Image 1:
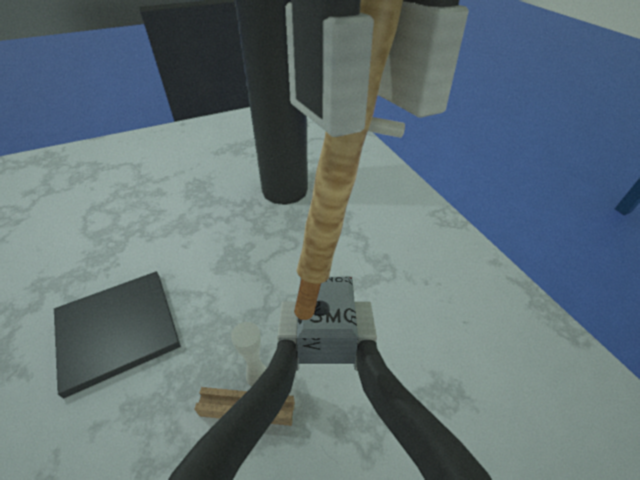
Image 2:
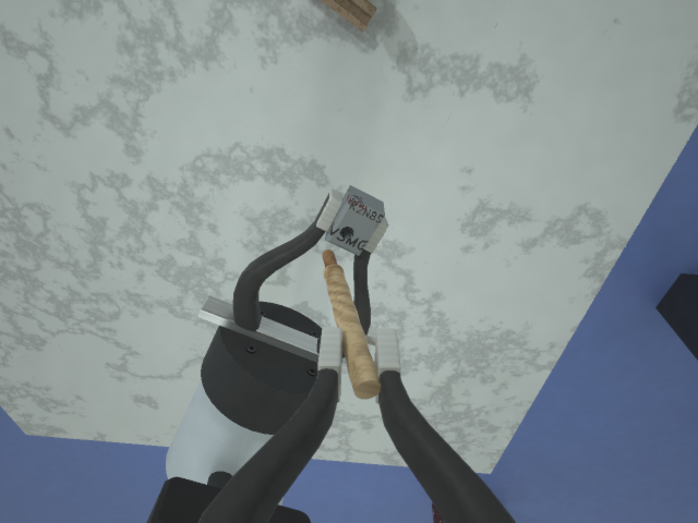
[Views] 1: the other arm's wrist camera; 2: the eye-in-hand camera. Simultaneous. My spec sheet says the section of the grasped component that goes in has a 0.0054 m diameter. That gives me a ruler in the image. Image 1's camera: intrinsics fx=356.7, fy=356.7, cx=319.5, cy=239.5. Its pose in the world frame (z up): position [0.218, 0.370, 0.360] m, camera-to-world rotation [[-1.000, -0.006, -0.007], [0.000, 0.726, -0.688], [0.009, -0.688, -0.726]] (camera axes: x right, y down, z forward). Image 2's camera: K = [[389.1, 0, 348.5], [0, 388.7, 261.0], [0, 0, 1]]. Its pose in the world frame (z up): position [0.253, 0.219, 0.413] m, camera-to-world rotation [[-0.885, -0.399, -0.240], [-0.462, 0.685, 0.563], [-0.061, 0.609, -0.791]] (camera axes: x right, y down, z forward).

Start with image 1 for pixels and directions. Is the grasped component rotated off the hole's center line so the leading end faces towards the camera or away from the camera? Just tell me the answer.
towards

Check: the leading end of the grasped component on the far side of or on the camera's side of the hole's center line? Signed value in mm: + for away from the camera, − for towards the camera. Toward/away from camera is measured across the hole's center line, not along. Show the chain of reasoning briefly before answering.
Image 1: leading end at [303, 312], hole at [320, 308]
Image 2: leading end at [328, 254], hole at [347, 232]
Let g be the gap along the axis, d the offset away from image 1's camera, and s the offset to the right in image 1
s ≈ -4.9 mm
In image 1 it looks -1.3 mm out along the axis: 0.62 g + 0.79 d + 0.03 s = -1.3
In image 2 it looks 10.1 mm out along the axis: 0.47 g - 0.81 d + 0.34 s = 10.1
Solving: g = 9.6 mm, d = -9.0 mm
So: -9.0

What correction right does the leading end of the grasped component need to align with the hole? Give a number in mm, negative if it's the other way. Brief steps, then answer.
Leading end at [303, 312], hole at [320, 308]
Gap along the axis ≈ 9.6 mm
Pushed straight in, it lands at [304, 333]
Its miss has a component of 16.3 px left
Scale that way ≈ 3.33 px/mm
Offset = 16.3 / 3.33 = 4.9 mm
So: 4.9

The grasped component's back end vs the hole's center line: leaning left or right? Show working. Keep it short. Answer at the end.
Leading end at [303, 312]
30 mm back along its center line: [325, 220]
If it were straight, that would be at [299, 227]
The difference has a component of 26.0 px right
At about 4.51 px/mm, that's 26.0 / 4.51 = 5.8 mm
Its back end leans asin(5.8 / 30) = 11° that way, so its leading end points left
So: right

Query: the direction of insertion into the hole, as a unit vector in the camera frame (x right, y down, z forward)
[0.00, 0.75, 0.66]

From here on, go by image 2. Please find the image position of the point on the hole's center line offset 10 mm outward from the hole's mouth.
[346, 243]

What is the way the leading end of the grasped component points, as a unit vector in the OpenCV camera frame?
[-0.19, -0.52, 0.83]

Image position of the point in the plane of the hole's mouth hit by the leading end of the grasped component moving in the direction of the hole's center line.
[329, 243]

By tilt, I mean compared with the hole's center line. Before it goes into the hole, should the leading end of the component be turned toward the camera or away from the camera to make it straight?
toward

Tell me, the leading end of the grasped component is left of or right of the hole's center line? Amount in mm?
left, 7.7 mm

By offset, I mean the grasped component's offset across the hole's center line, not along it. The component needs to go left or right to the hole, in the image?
Right
